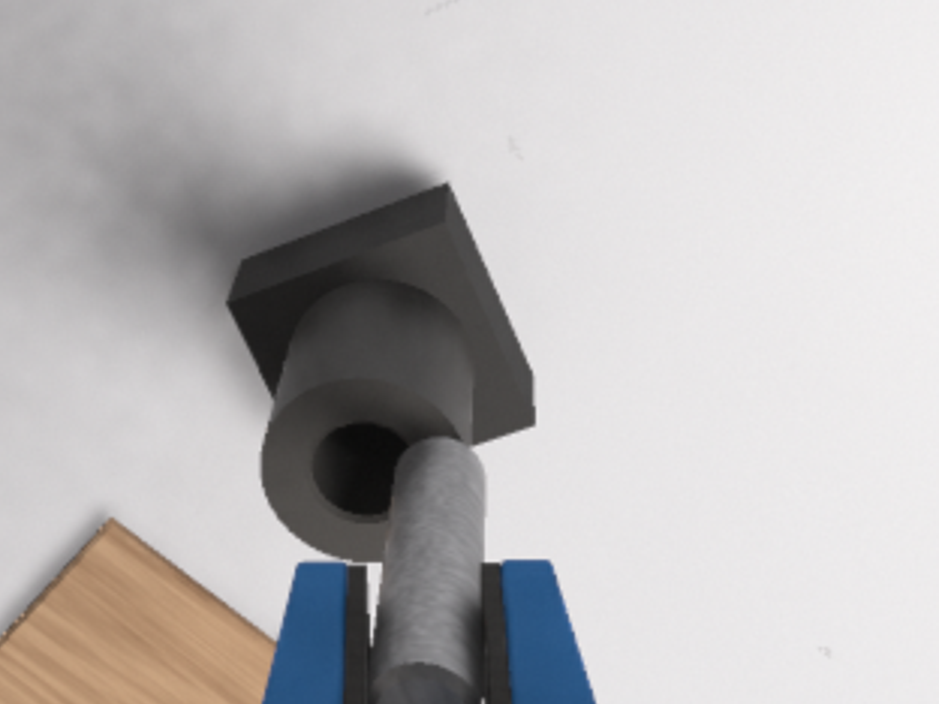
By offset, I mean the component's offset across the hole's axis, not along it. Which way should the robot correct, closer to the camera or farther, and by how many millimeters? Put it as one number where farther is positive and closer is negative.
+1.6 mm
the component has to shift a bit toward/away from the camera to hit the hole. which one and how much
away, 1.6 mm
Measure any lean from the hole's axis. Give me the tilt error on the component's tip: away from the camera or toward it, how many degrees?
Away from the camera, 5°
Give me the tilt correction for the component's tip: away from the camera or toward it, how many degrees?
Toward the camera, 5°
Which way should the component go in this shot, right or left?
It should go left.
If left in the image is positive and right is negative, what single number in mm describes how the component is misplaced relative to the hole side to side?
-7.6 mm
